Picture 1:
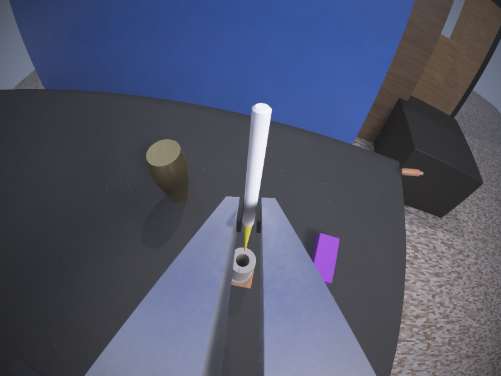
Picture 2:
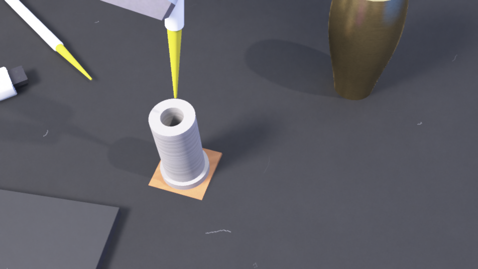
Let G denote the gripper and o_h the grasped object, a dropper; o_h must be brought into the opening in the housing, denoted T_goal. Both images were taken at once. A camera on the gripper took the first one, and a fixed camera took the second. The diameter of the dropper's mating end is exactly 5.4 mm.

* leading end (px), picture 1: [244, 250]
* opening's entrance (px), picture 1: [242, 260]
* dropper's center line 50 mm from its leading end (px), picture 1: [249, 211]
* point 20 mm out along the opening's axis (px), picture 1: [245, 253]
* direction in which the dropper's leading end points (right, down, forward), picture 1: [-0.07, 0.64, 0.76]
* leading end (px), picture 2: [175, 97]
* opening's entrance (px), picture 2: [171, 116]
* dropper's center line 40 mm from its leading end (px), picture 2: [174, 24]
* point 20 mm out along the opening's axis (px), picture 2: [164, 87]
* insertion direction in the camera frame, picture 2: [0.05, 0.58, 0.82]
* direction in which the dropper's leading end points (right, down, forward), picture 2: [-0.09, 0.60, 0.79]
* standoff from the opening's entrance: 14.5 mm
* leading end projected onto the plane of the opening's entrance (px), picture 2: [180, 117]
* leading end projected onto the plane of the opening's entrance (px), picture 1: [243, 255]
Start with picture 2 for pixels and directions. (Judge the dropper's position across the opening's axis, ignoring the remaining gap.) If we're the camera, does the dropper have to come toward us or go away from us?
away from us
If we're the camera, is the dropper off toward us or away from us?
toward us
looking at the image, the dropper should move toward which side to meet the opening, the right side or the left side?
the left side
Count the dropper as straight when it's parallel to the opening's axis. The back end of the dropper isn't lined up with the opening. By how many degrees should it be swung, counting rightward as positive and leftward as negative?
-8°
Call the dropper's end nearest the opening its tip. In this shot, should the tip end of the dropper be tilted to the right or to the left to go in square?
It should be tilted to the right.
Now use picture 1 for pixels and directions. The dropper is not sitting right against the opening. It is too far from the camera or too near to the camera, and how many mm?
Too far from the camera, by 3.9 mm.
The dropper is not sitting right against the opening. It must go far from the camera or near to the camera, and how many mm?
Near to the camera, by 3.9 mm.
